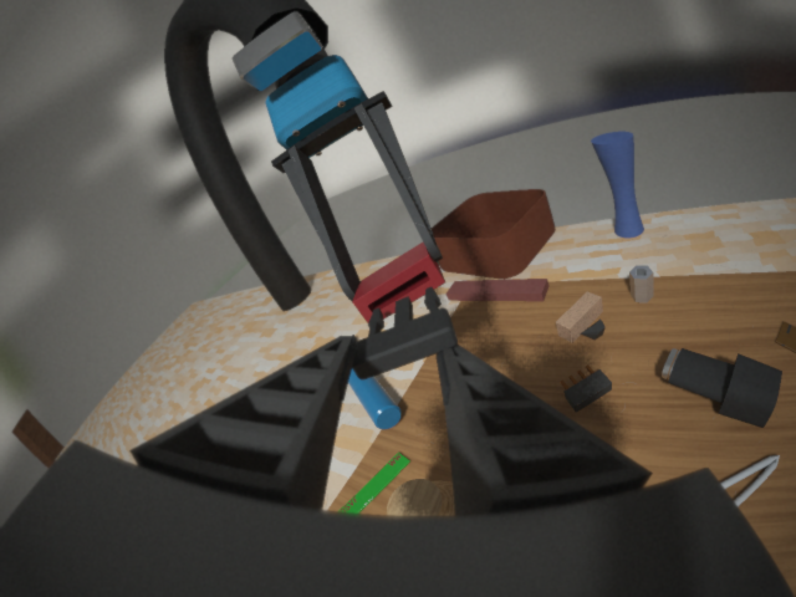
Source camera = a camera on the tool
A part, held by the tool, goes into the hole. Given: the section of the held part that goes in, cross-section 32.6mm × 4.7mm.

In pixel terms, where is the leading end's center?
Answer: (404, 302)
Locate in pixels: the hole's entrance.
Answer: (398, 292)
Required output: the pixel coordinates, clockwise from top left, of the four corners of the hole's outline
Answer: (366, 305), (424, 270), (430, 279), (373, 314)
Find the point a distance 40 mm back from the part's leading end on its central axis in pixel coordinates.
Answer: (403, 344)
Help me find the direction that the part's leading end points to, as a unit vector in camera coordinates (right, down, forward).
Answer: [0.02, -0.36, 0.93]
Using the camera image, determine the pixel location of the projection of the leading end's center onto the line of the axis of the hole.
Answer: (398, 299)
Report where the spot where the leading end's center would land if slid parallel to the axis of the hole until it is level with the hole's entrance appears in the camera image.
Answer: (404, 295)
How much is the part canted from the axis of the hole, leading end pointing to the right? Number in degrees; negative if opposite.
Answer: 0
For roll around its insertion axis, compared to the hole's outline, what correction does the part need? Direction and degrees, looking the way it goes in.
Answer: Counterclockwise 9°
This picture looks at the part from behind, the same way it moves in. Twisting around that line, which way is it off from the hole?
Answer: Clockwise.
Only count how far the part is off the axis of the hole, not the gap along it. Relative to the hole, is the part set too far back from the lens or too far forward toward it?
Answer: Too far back from the lens, 1.5 mm.
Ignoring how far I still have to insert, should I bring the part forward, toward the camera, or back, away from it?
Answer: I should bring it forward.
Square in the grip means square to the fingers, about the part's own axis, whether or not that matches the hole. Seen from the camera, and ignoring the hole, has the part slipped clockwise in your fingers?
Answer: No
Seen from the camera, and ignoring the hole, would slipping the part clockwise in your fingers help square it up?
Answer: Yes
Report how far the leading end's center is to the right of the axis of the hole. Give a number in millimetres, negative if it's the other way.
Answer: 2.8
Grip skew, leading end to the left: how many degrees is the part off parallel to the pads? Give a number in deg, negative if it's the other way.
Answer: 0
